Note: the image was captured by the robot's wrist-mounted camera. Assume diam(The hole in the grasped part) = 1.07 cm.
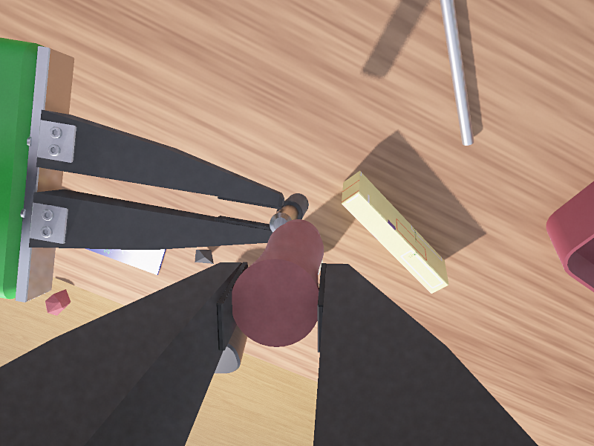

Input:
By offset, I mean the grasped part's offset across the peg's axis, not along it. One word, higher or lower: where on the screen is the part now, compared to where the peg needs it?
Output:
lower
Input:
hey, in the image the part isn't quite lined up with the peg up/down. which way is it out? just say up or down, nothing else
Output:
down
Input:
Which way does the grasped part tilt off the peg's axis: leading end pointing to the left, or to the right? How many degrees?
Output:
1° left
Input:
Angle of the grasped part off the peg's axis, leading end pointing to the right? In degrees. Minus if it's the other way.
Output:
-1
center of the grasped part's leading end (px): (298, 241)
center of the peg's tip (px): (280, 224)
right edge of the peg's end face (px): (287, 224)
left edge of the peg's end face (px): (273, 224)
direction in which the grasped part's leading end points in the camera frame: [0.05, -0.13, 0.99]
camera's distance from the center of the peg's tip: 22.0 cm
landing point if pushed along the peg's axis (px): (302, 233)
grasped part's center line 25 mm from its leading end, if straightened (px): (293, 253)
